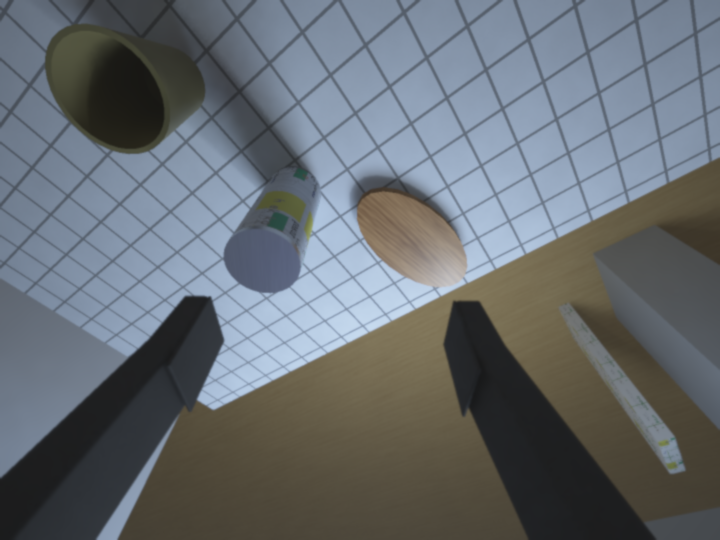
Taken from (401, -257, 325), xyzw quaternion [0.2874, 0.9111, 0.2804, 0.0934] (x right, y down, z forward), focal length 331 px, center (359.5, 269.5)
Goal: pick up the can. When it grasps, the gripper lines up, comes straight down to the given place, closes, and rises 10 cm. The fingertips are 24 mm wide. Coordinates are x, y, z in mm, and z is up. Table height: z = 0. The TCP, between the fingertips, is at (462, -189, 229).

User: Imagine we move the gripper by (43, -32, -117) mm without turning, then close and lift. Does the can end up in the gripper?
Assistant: No.

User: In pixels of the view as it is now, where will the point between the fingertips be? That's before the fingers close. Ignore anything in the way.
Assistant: (267, 200)

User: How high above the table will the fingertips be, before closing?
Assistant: 113 mm

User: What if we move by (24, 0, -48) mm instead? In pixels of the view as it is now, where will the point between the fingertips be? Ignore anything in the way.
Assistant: (304, 278)

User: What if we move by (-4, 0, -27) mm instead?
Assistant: (345, 275)
